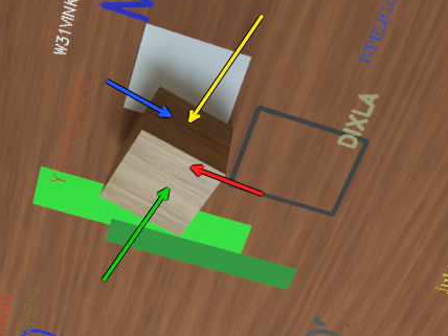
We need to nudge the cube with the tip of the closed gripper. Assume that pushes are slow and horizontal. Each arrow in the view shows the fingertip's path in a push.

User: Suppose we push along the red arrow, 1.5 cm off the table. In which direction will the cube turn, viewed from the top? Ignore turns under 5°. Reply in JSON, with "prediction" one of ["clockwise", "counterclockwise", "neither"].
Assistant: {"prediction": "neither"}
